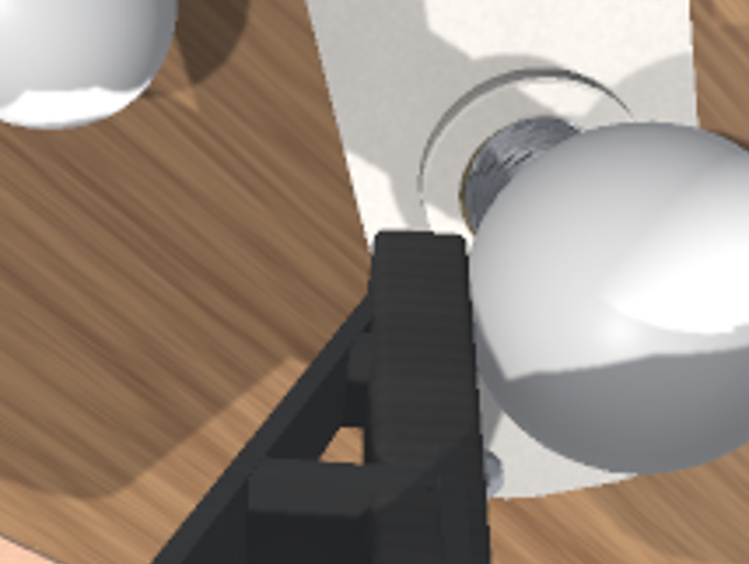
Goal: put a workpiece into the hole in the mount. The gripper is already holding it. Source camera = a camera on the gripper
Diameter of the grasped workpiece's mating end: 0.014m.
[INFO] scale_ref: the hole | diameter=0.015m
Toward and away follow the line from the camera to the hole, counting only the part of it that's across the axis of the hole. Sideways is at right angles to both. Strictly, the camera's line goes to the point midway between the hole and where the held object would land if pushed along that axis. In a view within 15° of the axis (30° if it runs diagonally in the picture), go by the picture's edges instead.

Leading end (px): (534, 187)
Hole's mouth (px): (536, 192)
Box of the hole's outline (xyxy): [459, 118, 614, 261]
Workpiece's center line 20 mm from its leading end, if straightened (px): (570, 288)
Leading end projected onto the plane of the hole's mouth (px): (532, 182)
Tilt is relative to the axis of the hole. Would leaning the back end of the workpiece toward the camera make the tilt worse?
Yes
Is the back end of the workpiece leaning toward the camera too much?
Yes
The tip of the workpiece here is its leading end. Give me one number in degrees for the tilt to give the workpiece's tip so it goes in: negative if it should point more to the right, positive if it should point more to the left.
-8°
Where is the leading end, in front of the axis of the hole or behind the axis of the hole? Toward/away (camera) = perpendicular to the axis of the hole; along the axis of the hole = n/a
In front
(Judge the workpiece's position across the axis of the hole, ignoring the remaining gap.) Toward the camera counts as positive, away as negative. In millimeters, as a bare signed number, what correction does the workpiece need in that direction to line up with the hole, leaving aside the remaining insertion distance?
-1.1
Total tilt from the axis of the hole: 10°
